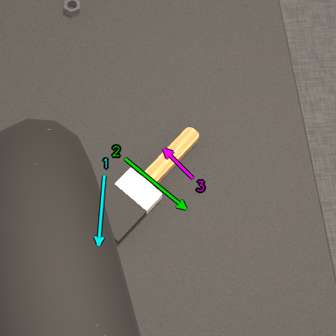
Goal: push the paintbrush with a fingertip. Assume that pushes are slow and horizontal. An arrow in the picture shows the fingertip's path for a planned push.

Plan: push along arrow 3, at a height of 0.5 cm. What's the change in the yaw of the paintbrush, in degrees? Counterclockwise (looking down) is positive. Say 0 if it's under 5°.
19
